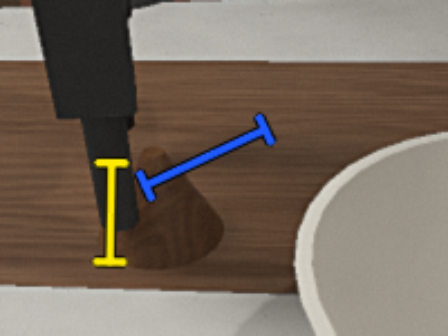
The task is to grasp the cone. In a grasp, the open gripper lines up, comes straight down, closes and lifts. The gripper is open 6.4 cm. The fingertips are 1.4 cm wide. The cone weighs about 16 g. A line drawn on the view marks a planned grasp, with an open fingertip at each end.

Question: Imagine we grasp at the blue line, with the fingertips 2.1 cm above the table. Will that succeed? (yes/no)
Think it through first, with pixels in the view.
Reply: Open fingertips: (145, 185) and (265, 129)
Way in: a finger hits the cone at (142, 155).
Answer: no
